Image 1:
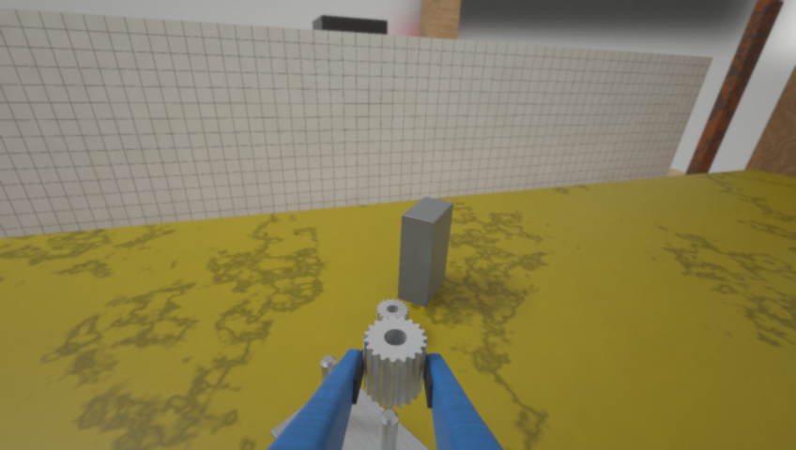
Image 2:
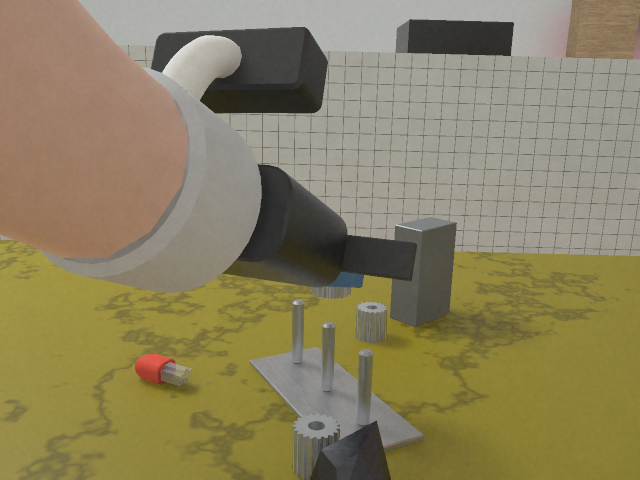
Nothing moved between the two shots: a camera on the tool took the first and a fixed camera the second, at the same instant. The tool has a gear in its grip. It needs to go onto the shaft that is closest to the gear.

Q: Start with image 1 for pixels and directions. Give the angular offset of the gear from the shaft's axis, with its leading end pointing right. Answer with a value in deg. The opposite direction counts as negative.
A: 0
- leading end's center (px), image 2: (331, 292)
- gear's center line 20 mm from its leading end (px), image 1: (395, 344)
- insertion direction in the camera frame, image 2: [-0.03, 0.96, 0.27]
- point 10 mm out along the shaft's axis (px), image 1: (390, 398)
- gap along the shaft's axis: 19.2 mm
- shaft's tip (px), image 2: (328, 323)
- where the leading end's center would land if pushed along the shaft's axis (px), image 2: (330, 323)
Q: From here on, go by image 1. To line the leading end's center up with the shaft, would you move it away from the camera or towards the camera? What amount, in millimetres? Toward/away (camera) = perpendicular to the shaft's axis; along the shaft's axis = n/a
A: away, 0.3 mm
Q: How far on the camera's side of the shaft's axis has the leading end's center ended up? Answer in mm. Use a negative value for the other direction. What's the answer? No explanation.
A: 0.3
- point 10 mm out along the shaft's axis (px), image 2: (329, 307)
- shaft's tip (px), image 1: (389, 414)
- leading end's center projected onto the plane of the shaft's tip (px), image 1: (391, 415)
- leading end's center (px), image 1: (393, 382)
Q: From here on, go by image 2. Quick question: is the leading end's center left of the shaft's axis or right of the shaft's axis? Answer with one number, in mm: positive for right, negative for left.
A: 0.8
